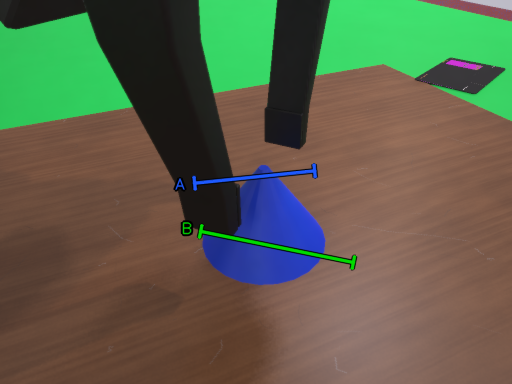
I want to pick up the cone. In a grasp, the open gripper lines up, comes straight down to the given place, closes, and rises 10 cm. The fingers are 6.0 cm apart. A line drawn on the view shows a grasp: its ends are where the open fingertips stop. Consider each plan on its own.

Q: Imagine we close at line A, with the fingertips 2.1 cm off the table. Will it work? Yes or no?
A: No

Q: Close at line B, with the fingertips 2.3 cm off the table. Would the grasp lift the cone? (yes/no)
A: no
